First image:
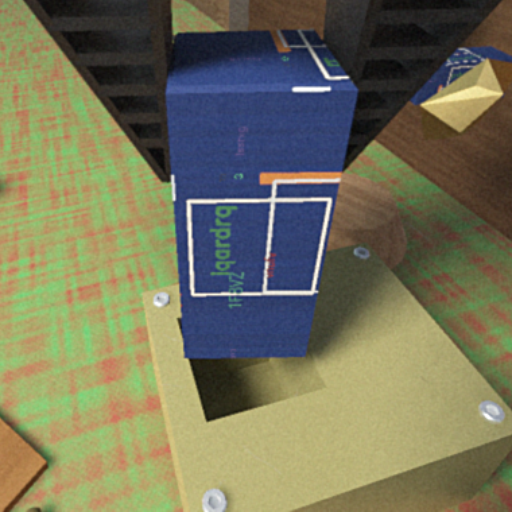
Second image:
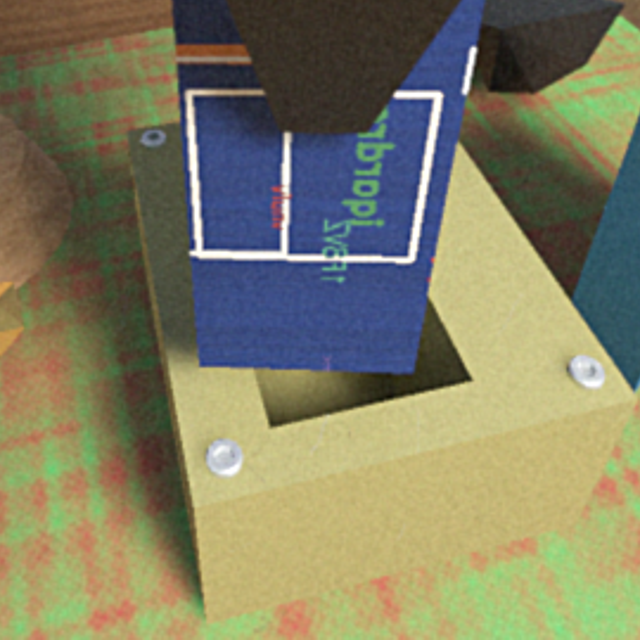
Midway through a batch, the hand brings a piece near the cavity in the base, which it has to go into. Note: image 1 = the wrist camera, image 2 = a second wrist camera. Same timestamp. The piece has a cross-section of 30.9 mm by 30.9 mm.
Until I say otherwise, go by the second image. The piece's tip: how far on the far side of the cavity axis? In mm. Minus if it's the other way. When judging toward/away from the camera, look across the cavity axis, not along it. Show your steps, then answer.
The second image: lower end at [302, 287], cavity at [338, 315]
The first image: lower end at [239, 311], cavity at [245, 350]
Let g be the gap along the axis, d the offset away from the second image's camera, and s the offset to the right in the second image
s ≈ -6.3 mm
In the second image it looks 3.5 mm out along the axis: 0.6 g + 0.8 d + 0.03 s = 3.5
In the first image it looks -2.3 mm across the axis (right is positive): 1.0 d + 0.03 s = -2.3
Solving: g = 9.0 mm, d = -2.1 mm
=> -2.1
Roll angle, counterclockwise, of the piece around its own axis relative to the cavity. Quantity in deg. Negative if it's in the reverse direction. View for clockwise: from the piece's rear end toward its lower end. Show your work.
Across its lower end, its midline runs from [212, 285] to [392, 290]
Matched to the cavity, that would run from [214, 305] to [386, 270]
So it's rolled about 15° clockwise
=> -15
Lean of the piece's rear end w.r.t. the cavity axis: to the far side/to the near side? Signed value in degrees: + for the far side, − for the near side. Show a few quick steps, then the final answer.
If it were straight, the piece would be seen about 38° from end-on
It's seen about 39° from end-on
Its rear end leans 39 - 38 = 1° to the far side, so its lower end points to the near side
=> 1
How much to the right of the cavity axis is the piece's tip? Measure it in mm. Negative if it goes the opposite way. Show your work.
Lower end at [302, 287], cavity at [338, 315]
Gap along the axis ≈ 9.0 mm
Pushed straight in, it lands at [300, 322]
Its miss has a component of 37.5 px left
Scale that way ≈ 5.96 px/mm
Offset = 37.5 / 5.96 = 6.3 mm
=> -6.3
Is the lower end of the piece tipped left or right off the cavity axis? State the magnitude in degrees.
0°
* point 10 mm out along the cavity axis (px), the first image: [247, 327]
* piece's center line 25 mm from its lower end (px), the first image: [243, 246]
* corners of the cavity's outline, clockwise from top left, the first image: [176, 318], [276, 294], [327, 387], [206, 422]
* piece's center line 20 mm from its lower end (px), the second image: [306, 199]
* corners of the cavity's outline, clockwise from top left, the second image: [222, 259], [392, 226], [473, 381], [269, 428]
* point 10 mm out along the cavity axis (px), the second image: [341, 277]
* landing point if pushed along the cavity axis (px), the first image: [239, 331]
